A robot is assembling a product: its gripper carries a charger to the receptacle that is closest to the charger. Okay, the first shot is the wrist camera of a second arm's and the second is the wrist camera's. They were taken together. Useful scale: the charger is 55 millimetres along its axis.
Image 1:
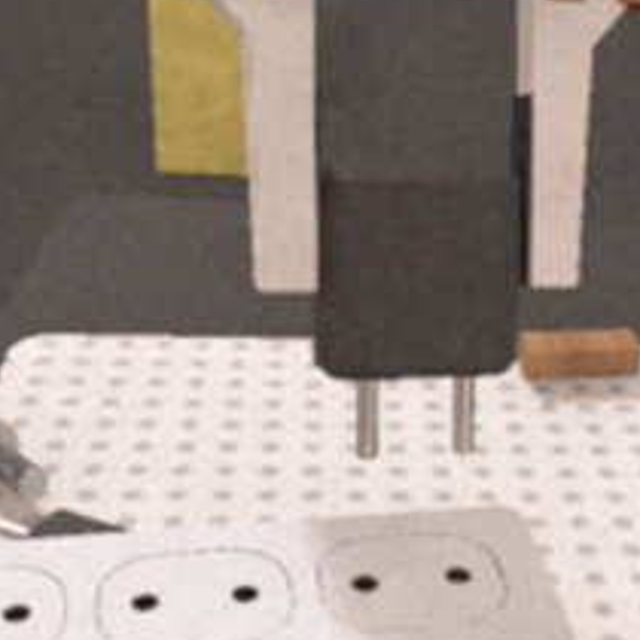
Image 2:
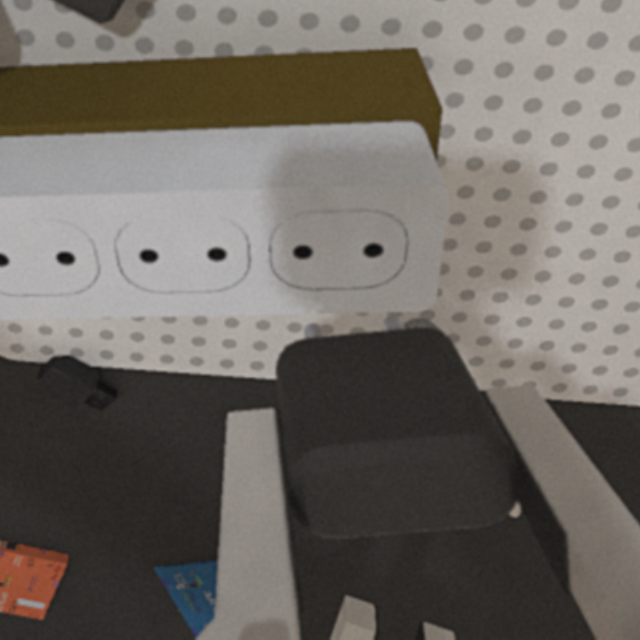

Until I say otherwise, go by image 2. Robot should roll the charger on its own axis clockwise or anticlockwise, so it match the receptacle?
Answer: clockwise
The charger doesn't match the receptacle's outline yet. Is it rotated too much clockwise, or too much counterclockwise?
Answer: It's rotated too much counterclockwise.
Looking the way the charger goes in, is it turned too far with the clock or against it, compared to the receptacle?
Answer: Against it
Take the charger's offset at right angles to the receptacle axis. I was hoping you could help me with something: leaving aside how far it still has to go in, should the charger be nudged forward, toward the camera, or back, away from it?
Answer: back
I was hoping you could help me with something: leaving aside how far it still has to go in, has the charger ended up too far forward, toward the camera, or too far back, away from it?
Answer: forward
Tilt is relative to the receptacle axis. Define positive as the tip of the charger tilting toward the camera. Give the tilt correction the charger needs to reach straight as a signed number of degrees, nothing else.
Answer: 21
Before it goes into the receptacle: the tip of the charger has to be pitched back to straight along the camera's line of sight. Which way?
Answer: Toward the lens
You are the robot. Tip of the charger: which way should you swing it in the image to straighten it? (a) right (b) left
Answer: a
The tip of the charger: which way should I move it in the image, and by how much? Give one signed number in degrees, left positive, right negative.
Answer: -4°
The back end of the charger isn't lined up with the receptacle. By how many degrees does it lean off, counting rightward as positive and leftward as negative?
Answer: +4°
